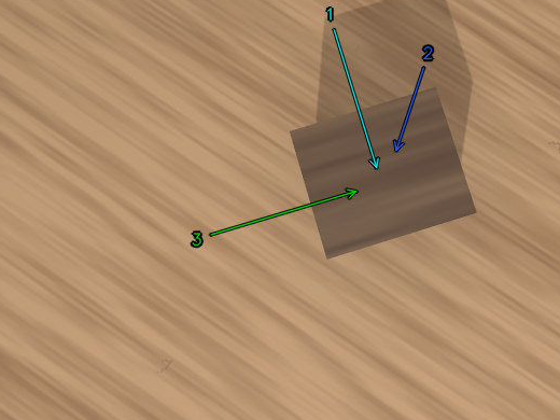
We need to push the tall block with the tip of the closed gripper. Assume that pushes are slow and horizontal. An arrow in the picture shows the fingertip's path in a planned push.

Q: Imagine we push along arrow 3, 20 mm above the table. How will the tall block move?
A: It slides along with almost no turn.
